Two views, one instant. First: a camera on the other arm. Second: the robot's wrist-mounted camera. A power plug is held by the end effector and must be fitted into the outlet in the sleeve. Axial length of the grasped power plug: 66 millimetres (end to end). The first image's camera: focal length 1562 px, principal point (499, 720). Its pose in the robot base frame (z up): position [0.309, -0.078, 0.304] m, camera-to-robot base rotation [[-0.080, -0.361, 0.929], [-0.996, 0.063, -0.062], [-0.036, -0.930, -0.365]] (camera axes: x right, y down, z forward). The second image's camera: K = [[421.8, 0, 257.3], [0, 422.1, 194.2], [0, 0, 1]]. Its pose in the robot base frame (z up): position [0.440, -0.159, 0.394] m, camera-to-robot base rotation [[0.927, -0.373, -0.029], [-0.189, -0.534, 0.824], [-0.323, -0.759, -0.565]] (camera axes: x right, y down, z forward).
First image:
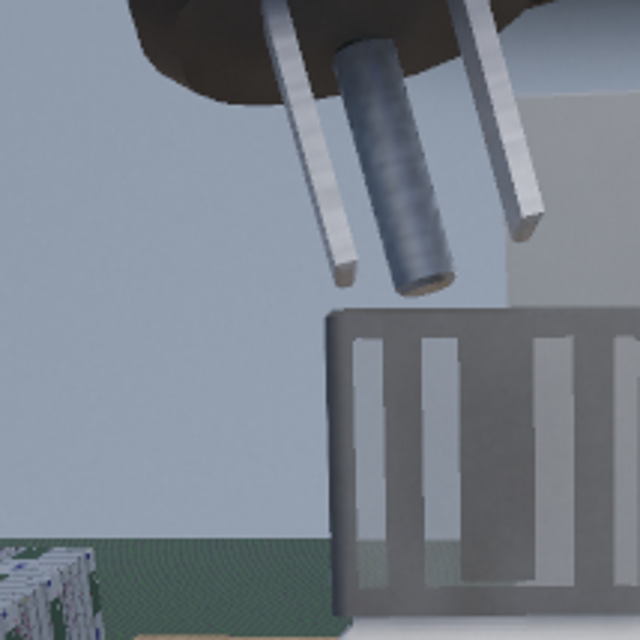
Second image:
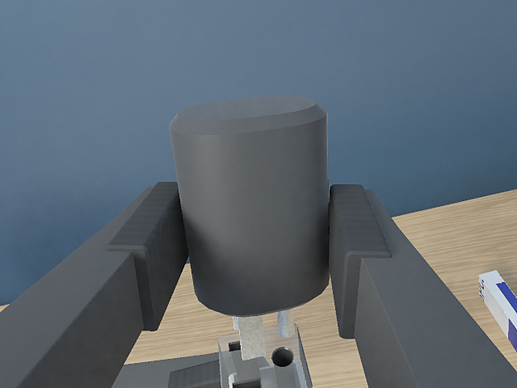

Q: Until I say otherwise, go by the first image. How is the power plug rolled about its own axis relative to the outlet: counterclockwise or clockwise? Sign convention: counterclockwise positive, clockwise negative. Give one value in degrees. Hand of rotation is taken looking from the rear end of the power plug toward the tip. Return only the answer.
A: 6.4

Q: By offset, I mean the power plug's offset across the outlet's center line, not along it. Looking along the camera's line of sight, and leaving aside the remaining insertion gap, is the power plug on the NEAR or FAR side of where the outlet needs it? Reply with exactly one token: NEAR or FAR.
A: FAR

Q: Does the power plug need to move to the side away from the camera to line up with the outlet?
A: No

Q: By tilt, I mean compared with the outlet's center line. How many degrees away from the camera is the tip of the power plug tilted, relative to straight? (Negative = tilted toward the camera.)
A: -4.3°

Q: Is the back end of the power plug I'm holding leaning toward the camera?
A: No.

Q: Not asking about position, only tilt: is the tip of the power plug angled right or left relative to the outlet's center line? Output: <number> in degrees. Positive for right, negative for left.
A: 14.8

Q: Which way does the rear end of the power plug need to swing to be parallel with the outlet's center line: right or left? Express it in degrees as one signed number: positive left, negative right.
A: -14.8
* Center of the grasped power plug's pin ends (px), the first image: (433, 272)
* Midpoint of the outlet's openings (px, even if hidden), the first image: (496, 324)
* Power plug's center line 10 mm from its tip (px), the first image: (394, 131)
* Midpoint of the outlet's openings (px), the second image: (262, 360)
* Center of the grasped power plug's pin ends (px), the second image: (266, 337)
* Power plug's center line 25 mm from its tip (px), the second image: (260, 261)
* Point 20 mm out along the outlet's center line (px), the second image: (253, 316)
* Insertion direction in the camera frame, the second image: [0.12, 0.80, 0.59]
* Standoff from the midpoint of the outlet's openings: 3.8 mm
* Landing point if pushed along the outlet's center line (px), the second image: (267, 345)
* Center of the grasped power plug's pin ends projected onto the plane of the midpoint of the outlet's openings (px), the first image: (434, 327)
